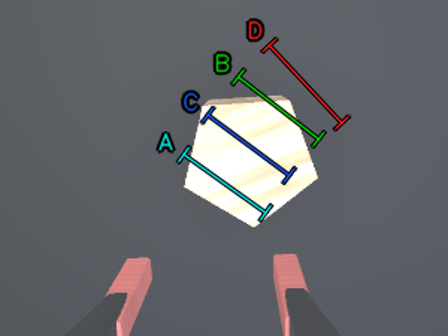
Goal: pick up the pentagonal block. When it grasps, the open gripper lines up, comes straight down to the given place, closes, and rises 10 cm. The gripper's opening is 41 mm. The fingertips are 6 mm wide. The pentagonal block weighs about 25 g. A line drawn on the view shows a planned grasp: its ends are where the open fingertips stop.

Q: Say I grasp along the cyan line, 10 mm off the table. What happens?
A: It's held firmly, and lifts cleanly.
